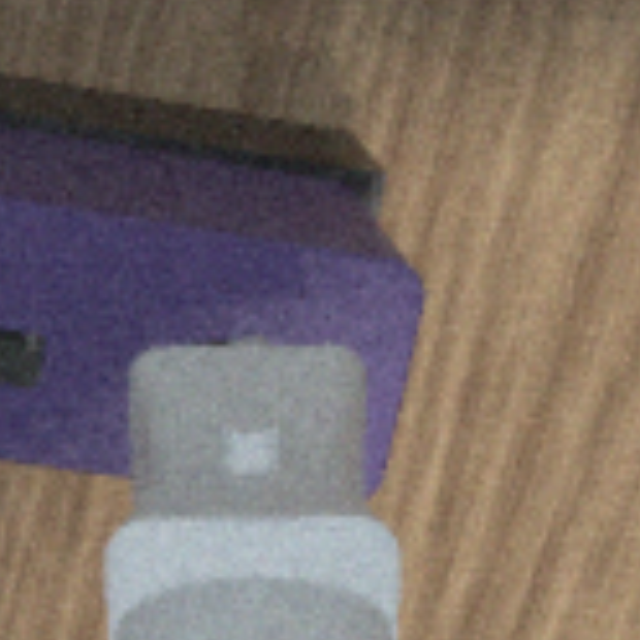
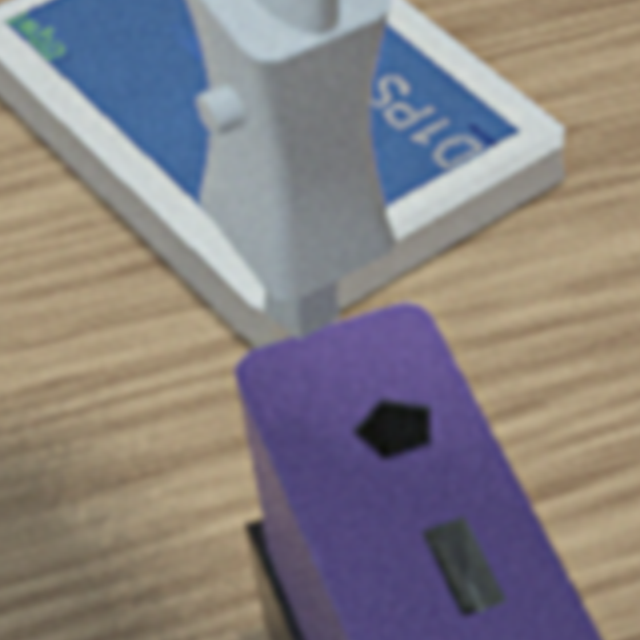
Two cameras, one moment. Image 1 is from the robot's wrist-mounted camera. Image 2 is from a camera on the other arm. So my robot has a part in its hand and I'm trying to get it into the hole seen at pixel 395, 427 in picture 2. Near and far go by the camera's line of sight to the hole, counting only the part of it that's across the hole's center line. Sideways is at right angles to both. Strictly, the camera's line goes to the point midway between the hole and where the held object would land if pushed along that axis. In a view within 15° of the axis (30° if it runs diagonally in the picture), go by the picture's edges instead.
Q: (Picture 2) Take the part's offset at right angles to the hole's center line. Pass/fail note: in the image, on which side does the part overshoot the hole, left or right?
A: Left
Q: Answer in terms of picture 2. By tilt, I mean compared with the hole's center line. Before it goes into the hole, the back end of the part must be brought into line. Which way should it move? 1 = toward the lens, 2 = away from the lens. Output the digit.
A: 2
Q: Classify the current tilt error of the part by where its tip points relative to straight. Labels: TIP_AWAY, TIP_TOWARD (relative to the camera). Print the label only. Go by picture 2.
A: TIP_AWAY
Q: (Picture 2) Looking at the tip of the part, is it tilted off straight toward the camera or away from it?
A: Away
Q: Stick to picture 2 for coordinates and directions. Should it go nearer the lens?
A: No
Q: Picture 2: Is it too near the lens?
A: Yes
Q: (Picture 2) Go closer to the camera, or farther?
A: Farther.
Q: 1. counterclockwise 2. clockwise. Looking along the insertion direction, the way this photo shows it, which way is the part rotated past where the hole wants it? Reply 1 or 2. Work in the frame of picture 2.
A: 1
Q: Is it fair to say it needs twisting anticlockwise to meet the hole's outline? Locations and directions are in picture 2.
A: No
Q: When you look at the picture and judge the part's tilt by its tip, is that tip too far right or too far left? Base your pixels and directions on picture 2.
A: The tip is too far left.
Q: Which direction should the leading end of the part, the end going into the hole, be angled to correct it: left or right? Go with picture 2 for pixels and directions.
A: right
